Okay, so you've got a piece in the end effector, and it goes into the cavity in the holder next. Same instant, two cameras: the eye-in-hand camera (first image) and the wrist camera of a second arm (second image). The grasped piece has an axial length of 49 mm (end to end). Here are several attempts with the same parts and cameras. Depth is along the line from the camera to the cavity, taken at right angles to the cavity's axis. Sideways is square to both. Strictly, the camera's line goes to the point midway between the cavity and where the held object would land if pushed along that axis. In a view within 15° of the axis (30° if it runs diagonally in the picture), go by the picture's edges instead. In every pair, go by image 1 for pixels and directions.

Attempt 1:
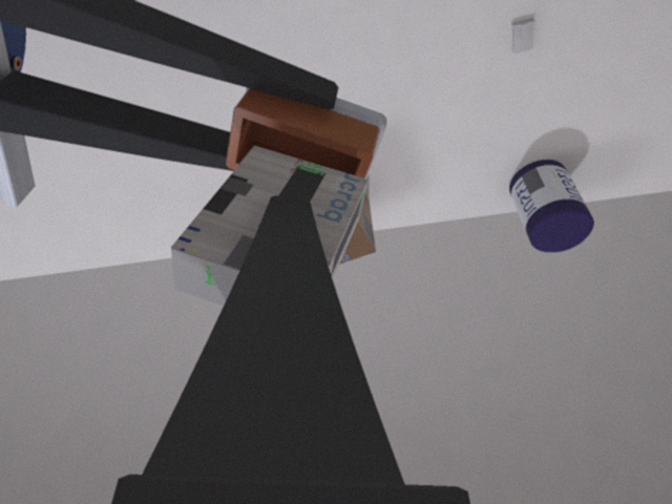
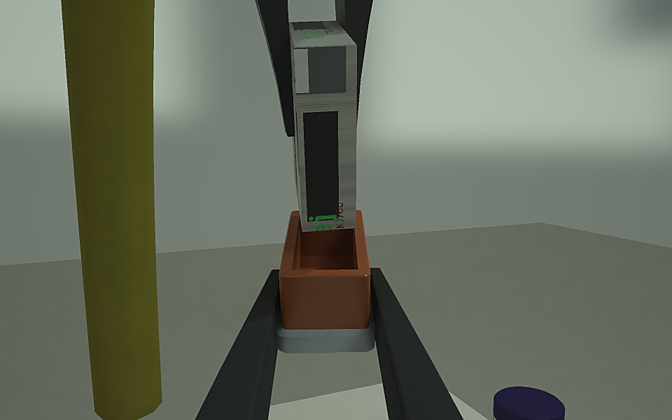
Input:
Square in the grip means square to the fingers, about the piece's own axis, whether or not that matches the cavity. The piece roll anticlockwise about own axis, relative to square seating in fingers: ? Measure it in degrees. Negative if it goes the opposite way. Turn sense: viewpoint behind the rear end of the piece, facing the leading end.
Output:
0
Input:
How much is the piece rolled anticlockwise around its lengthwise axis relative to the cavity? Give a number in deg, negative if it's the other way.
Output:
+7
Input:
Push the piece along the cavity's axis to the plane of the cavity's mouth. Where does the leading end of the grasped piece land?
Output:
(315, 165)

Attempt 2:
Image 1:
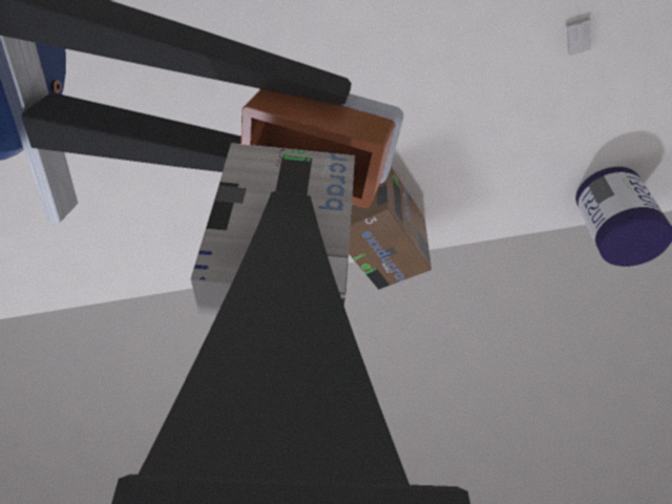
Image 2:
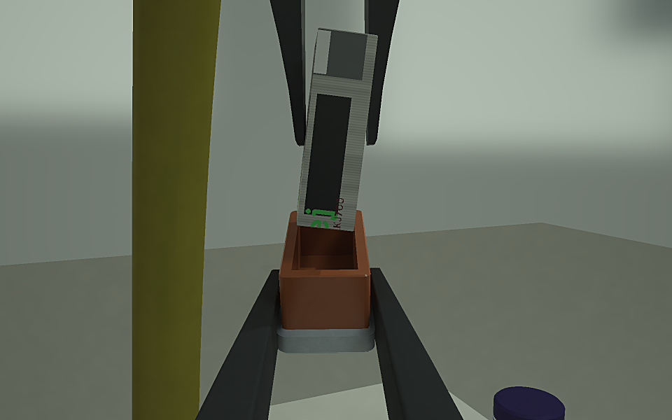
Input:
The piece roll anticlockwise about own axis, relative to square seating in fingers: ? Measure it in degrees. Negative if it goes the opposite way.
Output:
+4
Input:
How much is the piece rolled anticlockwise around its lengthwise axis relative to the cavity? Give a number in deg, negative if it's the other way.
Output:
+3
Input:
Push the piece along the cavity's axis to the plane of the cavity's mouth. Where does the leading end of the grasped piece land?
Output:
(301, 155)
